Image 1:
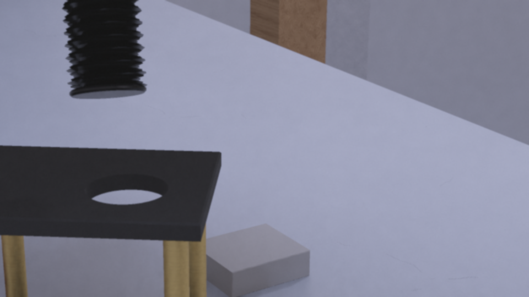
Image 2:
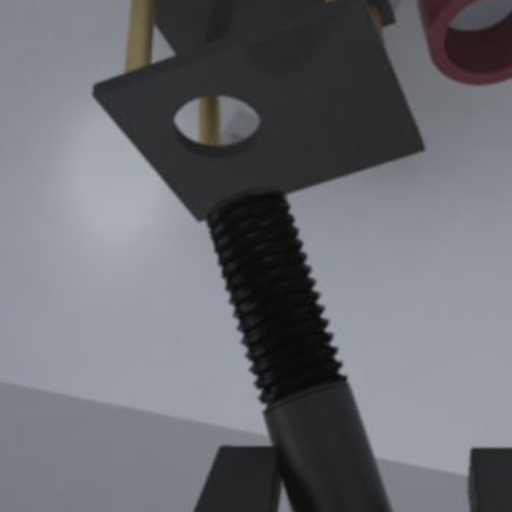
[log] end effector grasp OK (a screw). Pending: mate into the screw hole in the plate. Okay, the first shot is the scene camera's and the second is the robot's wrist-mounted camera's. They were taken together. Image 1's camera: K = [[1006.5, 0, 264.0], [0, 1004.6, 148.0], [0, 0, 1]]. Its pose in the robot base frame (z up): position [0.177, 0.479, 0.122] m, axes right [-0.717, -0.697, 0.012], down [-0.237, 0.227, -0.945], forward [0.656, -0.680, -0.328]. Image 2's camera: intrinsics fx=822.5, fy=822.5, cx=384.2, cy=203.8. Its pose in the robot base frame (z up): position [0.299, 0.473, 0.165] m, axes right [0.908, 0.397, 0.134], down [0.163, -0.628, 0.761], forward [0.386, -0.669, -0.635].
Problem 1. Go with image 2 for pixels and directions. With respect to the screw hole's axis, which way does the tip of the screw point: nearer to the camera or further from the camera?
nearer
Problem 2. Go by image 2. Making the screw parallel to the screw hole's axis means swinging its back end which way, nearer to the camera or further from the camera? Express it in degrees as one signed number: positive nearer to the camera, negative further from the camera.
+17
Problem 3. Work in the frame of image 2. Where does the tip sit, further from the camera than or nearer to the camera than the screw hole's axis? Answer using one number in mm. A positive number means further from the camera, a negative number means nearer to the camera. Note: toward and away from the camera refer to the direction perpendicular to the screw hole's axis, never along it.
+1.7
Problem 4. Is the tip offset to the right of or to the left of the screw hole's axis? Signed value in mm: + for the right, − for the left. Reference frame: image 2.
+5.0
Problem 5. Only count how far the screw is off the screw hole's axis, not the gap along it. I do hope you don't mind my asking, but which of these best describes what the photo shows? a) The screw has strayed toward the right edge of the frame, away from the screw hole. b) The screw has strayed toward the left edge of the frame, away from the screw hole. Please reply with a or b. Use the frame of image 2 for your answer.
a
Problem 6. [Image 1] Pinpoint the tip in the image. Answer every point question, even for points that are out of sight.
(108, 94)
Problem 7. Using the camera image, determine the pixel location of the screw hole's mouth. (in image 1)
(126, 188)
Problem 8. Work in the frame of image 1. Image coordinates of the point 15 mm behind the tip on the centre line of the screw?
(102, 20)
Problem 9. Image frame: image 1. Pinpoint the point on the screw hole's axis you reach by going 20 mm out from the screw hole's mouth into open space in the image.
(123, 93)
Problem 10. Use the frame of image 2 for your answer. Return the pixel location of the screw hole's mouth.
(217, 128)
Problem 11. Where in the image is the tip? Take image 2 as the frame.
(245, 206)
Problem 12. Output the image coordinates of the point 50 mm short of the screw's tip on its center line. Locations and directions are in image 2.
(331, 476)
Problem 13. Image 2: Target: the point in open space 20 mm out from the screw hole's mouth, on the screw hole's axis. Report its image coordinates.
(218, 206)
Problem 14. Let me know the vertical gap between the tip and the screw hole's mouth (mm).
18.6 mm
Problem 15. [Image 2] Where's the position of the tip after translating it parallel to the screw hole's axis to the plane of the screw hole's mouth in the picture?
(243, 134)
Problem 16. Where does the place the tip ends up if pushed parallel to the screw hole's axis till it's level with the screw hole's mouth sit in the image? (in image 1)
(111, 181)
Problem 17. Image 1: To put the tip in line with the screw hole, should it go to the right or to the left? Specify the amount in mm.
right, 3.0 mm
